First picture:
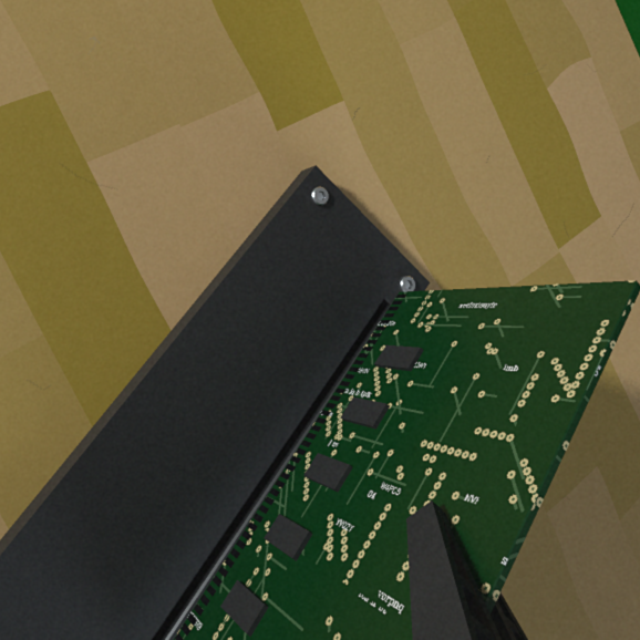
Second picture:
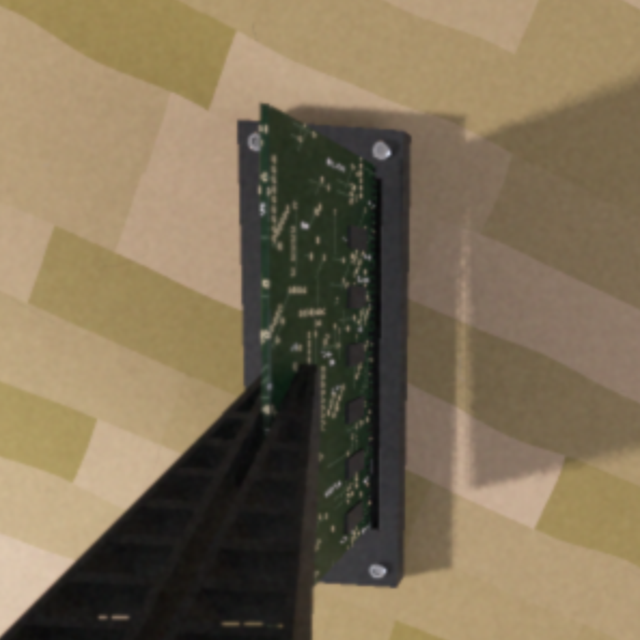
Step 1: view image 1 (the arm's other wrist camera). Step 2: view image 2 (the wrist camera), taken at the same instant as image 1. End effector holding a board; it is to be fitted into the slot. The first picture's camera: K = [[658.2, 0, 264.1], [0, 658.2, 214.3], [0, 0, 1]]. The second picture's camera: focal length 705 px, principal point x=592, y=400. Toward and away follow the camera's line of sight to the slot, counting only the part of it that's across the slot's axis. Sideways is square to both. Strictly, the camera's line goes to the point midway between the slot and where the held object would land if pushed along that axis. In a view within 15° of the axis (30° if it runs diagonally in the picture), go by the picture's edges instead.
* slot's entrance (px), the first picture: x=273, y=471
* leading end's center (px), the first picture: x=290, y=464
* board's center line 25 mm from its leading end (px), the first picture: x=354, y=492
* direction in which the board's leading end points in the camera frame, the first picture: [-0.44, 0.13, 0.89]
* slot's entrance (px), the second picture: x=375, y=361
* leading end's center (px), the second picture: x=370, y=352
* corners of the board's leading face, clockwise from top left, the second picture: x=370, y=175, x=376, y=176, x=370, y=517, x=364, y=516
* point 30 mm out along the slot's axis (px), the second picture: x=336, y=377
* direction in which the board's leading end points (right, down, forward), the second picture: [-0.01, -0.16, 0.99]
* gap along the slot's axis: 0.005 m
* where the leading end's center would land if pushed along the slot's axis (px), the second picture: x=375, y=350
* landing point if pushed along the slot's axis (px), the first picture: x=280, y=460

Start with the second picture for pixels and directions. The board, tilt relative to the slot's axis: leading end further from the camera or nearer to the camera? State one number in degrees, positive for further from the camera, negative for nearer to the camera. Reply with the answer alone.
1.5

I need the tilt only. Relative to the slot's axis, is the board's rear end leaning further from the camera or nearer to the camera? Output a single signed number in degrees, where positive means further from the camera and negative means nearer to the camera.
-1.5

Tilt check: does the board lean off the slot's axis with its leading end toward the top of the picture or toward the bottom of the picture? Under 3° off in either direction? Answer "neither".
neither

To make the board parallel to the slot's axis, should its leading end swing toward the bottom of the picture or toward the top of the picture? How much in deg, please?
1.2° up

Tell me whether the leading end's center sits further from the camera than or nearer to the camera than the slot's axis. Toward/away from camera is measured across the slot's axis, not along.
nearer

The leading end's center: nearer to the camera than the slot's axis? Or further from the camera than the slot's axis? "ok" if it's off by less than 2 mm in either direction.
ok

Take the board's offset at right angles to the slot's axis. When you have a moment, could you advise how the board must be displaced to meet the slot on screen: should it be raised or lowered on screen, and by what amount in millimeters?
Lowered, 3 mm

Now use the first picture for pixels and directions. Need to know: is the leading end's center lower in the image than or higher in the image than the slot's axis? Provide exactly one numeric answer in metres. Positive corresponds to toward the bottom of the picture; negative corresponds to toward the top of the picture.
-0.003

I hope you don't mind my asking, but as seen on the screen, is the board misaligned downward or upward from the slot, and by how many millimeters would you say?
Upward, 3 mm

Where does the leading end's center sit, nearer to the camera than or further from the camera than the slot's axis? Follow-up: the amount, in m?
0.000 m
